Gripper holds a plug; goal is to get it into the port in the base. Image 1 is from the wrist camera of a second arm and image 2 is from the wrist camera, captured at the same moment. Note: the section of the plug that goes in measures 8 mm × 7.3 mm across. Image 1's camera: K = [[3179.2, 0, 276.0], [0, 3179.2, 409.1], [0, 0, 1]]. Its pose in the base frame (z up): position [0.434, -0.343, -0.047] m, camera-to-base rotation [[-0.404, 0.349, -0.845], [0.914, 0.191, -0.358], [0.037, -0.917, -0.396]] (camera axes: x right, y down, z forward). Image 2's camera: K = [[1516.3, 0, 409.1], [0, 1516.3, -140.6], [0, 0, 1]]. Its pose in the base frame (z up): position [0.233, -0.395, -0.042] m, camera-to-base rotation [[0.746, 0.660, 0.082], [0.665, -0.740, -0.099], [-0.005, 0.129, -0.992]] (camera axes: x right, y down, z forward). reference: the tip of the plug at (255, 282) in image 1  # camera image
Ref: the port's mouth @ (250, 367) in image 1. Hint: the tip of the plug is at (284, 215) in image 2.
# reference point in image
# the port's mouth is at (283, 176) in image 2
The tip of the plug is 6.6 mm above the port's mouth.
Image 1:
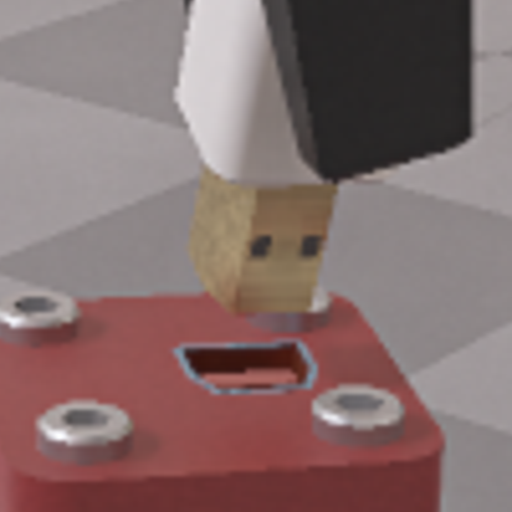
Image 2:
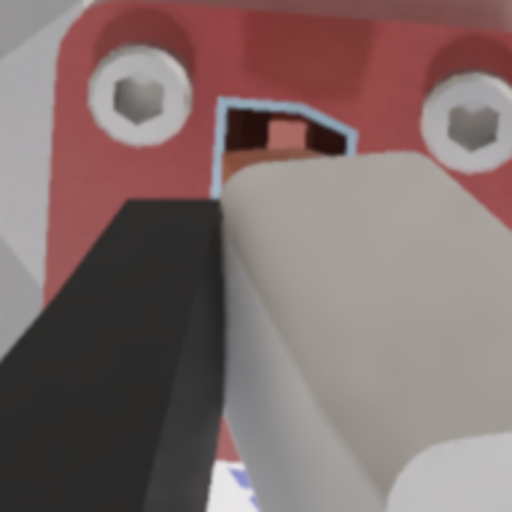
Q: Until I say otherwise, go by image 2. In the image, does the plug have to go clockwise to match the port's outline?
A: Yes.

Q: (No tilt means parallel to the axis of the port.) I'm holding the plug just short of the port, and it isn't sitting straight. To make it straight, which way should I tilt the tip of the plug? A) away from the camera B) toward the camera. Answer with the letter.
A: B

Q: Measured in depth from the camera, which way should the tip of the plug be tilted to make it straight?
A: Toward the camera

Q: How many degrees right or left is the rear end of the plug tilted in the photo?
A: 15° right.

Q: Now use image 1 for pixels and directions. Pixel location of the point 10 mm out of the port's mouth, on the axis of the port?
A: (255, 232)

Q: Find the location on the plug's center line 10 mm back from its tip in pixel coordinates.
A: (281, 162)

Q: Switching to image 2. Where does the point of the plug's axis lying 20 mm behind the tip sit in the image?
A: (372, 346)

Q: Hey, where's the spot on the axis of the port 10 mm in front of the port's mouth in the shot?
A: (267, 237)

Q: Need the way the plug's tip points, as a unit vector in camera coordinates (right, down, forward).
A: [-0.27, -0.07, 0.96]

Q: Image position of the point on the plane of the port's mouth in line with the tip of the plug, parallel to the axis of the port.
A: (294, 176)

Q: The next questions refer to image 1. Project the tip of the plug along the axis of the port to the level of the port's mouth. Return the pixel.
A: (252, 371)
